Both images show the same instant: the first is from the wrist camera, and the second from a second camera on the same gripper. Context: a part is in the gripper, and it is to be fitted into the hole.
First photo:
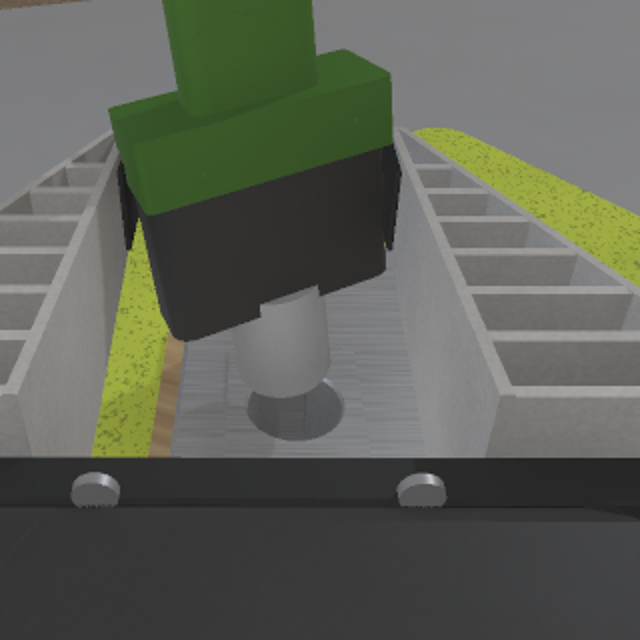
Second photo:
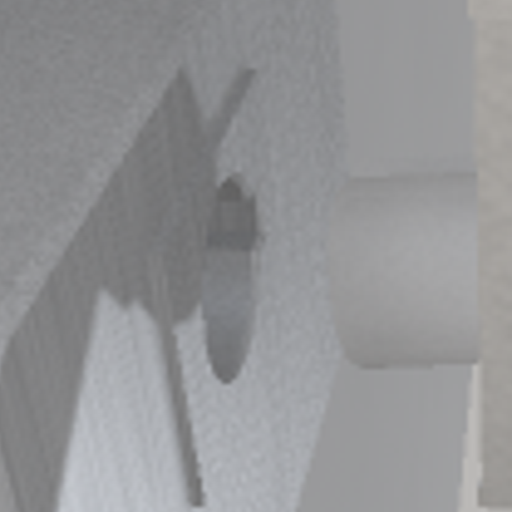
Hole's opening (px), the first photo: [294, 403]
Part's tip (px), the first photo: [284, 366]
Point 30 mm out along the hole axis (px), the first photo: [298, 296]
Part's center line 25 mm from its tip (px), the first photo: [272, 271]
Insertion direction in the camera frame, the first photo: [0.00, 0.87, 0.49]
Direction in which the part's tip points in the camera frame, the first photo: [0.11, 0.87, 0.49]
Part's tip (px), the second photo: [352, 273]
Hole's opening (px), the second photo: [233, 278]
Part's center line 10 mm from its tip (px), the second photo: [448, 268]
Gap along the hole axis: 12.9 mm
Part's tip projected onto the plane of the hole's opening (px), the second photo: [225, 268]
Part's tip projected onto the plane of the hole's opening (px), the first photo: [283, 409]
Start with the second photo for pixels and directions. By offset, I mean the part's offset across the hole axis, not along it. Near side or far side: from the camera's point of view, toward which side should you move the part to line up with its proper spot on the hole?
Far side
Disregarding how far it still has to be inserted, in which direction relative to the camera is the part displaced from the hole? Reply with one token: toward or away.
toward
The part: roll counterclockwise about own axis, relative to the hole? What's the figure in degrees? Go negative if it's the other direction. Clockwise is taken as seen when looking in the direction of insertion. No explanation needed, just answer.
+23
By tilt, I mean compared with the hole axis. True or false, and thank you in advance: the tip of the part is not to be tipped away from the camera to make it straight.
True
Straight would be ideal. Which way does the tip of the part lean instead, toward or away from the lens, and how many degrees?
Away from the lens, 4°
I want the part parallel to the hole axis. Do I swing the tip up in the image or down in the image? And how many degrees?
5° up
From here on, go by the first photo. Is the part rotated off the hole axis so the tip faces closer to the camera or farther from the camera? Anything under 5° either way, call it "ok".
ok
